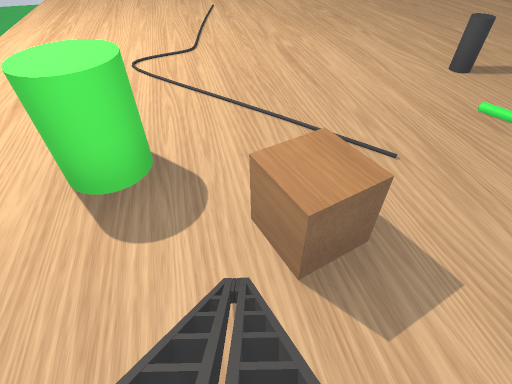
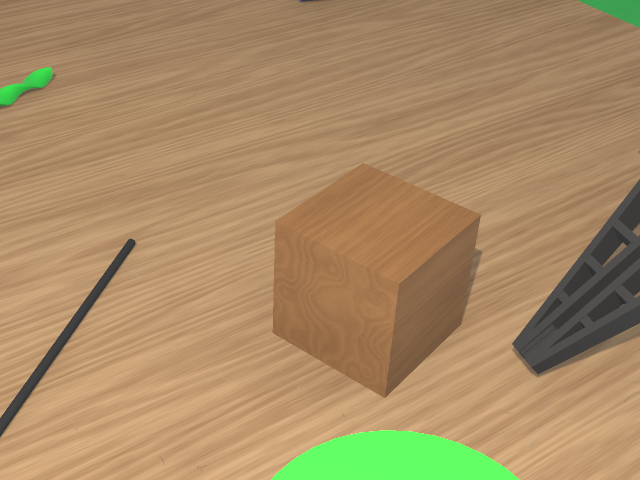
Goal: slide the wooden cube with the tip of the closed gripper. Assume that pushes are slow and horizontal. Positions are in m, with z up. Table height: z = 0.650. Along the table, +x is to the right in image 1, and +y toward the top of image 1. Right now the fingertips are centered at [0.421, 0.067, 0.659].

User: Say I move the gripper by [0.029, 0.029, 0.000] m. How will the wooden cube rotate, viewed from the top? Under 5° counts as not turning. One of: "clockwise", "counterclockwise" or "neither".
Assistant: neither

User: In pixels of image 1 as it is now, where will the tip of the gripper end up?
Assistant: [289, 238]
